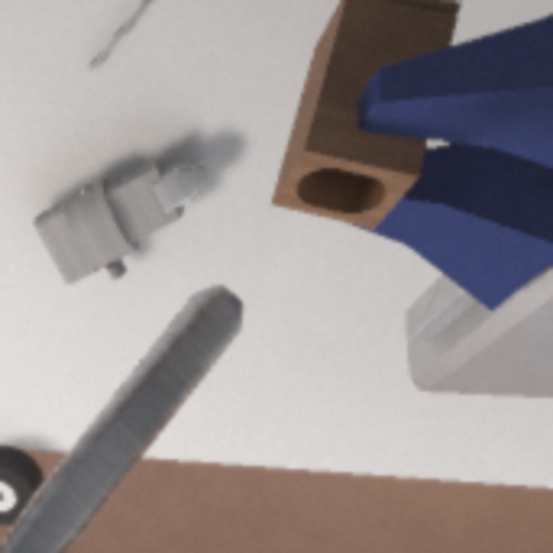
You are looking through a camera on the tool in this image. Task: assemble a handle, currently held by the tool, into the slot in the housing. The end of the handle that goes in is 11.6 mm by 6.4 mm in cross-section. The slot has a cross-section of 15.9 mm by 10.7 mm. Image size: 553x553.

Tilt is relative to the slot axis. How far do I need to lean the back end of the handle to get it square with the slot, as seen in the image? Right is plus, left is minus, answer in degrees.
20°

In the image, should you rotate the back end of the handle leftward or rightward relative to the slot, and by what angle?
Rightward, 20°

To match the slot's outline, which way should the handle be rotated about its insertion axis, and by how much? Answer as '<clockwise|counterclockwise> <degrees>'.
counterclockwise 17

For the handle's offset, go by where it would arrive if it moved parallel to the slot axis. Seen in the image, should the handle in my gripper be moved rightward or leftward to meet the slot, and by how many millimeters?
Rightward, 14.2 mm
